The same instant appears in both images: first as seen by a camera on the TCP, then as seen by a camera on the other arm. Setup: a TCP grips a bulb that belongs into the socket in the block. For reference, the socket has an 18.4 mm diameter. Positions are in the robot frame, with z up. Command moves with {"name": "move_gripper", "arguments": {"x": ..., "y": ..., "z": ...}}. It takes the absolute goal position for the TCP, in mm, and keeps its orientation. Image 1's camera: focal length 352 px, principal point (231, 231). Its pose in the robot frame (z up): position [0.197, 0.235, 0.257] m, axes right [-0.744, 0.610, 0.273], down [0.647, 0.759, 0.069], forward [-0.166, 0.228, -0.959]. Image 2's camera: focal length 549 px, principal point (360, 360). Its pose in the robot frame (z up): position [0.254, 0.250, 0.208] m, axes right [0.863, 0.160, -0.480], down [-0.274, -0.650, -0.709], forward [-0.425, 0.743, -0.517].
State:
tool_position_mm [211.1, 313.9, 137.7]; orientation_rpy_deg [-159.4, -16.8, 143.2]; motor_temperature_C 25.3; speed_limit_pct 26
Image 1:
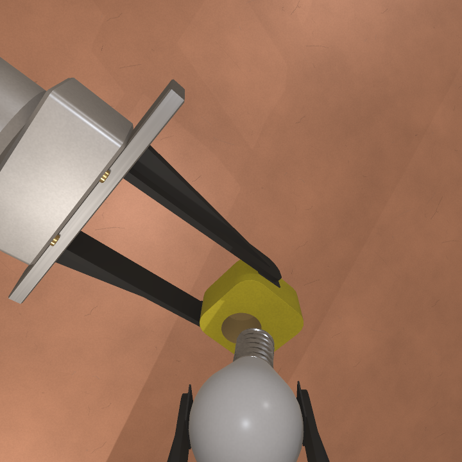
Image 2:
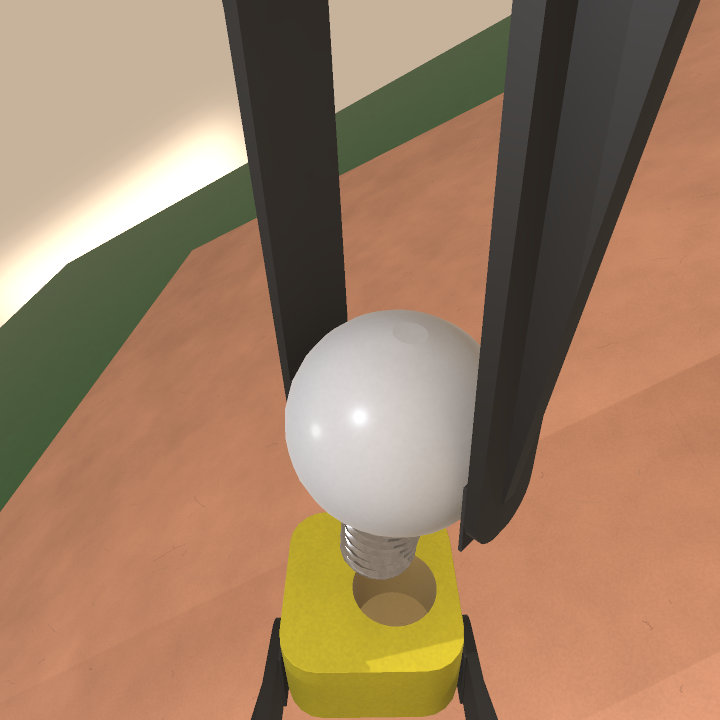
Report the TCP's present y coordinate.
313.9
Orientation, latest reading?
[-159.4, -16.8, 143.2]
